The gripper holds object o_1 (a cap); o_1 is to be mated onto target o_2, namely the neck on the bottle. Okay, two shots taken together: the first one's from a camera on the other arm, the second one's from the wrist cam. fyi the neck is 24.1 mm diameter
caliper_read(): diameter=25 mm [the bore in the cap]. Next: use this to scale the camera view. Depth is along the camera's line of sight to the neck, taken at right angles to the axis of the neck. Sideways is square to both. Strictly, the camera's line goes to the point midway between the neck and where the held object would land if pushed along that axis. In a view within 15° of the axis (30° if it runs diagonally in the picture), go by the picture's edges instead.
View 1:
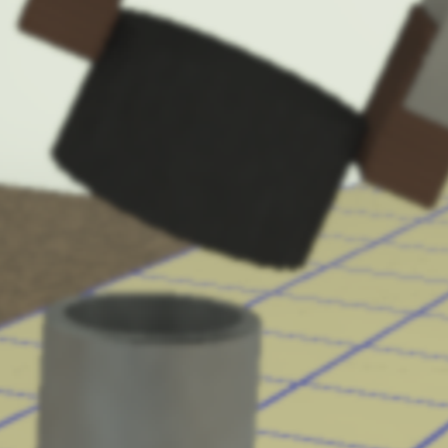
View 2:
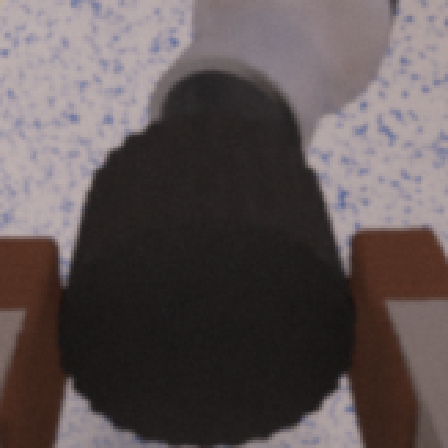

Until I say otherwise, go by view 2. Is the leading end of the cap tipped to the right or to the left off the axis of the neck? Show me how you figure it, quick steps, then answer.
Leading end at (205, 215)
10 mm back along its center line: (206, 282)
If it were straight, that would be at (173, 275)
The difference has a component of 31.8 px to the right
At about 9.32 px/mm, that's 31.8 / 9.32 = 3.4 mm
Its back end leans asin(3.4 / 10) = 20° that way, so its leading end points to the left
Answer: left
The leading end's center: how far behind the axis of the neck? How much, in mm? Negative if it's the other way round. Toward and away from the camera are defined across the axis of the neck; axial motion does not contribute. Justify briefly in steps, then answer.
View 2: leading end at (205, 215), neck at (222, 133)
View 1: leading end at (178, 208), neck at (153, 314)
Let g be the gap along the axis, d the offset away from view 2's camera, and s the offset to the right in view 2
s ≈ 3.2 mm
In view 2 it looks 9.5 mm out along the axis: 0.62 g + 0.79 d - 0.02 s = 9.5
In view 1 it looks 11.4 mm out along the axis: 0.97 g - 0.21 d - 0.09 s = 11.4
Solving: g = 12.5 mm, d = 2.3 mm
Answer: 2.3
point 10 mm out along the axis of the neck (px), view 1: (159, 224)
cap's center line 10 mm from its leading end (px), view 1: (216, 125)
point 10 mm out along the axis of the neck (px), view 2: (197, 176)
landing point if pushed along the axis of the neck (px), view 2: (235, 157)
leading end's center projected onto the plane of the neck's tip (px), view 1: (171, 322)
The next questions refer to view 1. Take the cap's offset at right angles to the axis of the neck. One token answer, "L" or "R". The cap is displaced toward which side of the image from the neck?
R
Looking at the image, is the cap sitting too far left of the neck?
No
